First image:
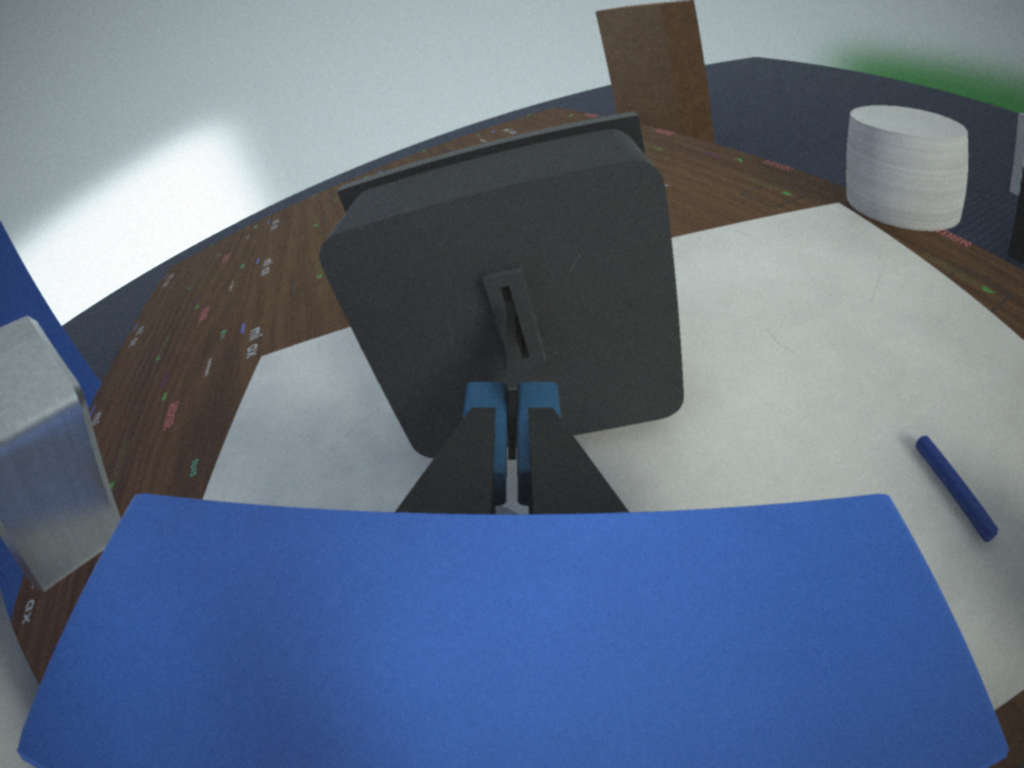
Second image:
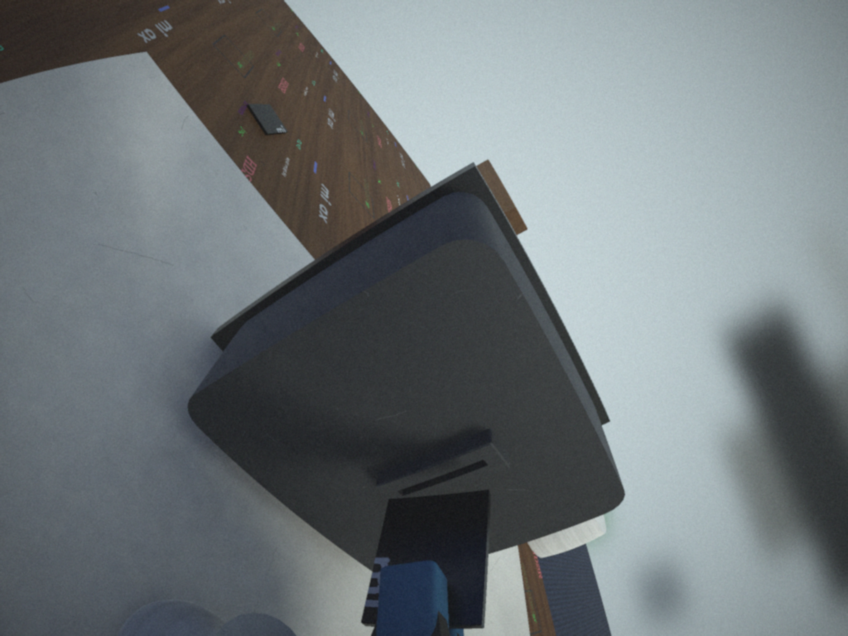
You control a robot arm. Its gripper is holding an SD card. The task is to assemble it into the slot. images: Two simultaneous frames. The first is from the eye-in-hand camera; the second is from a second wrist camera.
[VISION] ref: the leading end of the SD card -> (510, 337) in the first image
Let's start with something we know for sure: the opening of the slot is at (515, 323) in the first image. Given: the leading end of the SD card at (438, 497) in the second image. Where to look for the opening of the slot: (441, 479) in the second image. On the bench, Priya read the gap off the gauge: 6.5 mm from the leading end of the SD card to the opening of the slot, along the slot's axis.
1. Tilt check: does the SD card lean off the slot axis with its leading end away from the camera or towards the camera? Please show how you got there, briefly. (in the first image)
Leading end at (510, 337)
30 mm back along its center line: (512, 420)
If it were straight, that would be at (509, 412)
The difference has a component of 8.2 px away from the camera
At about 3.26 px/mm, that's 8.2 / 3.26 = 2.5 mm
Its rear end leans asin(2.5 / 30) = 5° that way, so its leading end points towards the camera
Answer: Towards
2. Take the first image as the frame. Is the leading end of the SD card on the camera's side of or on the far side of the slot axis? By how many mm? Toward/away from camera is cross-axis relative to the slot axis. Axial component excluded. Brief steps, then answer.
The first image: leading end at (510, 337), slot at (515, 323)
The second image: leading end at (438, 497), slot at (441, 479)
Let g be the gap along the axis, d the offset away from the first image's camera, and s the offset to the right in the first image
s ≈ -1.3 mm
In the first image it looks 3.5 mm out along the axis: 0.54 g + 0.84 d + 0.01 s = 3.5
In the second image it looks 4.2 mm out along the axis: 0.77 g + 0.19 d + 0.61 s = 4.2
Solving: g = 6.5 mm, d = 0.0 mm
Answer: 0.0 mm
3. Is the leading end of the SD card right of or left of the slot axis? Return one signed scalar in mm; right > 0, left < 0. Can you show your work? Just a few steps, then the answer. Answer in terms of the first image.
Leading end at (510, 337), slot at (515, 323)
Gap along the axis ≈ 6.5 mm
Pushed straight in, it lands at (510, 323)
Its miss has a component of 4.7 px left
Scale that way ≈ 3.61 px/mm
Offset = 4.7 / 3.61 = 1.3 mm
Answer: -1.3
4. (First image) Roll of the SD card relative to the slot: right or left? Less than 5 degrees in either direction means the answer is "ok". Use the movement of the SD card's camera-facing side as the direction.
Right
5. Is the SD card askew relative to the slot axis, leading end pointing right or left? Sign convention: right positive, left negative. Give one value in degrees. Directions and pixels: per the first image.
-1
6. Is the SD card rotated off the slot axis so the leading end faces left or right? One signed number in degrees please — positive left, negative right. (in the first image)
1
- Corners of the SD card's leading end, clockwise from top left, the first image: (506, 300), (514, 300), (514, 370), (507, 370)
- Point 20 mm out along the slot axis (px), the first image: (515, 367)
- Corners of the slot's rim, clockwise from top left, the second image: (396, 491), (483, 459), (488, 465), (402, 496)
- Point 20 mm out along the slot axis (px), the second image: (438, 549)
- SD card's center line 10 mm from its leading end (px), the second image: (433, 533)
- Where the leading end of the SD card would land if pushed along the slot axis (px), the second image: (439, 476)
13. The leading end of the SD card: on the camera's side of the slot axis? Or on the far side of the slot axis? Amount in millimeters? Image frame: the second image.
1.2 mm to the camera's side
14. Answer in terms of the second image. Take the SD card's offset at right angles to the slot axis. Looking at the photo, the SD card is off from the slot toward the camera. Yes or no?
Yes
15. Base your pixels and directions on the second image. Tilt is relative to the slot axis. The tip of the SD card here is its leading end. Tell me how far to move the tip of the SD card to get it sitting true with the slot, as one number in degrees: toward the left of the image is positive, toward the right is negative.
4°
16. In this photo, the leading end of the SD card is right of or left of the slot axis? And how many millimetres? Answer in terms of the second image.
0.4 mm left
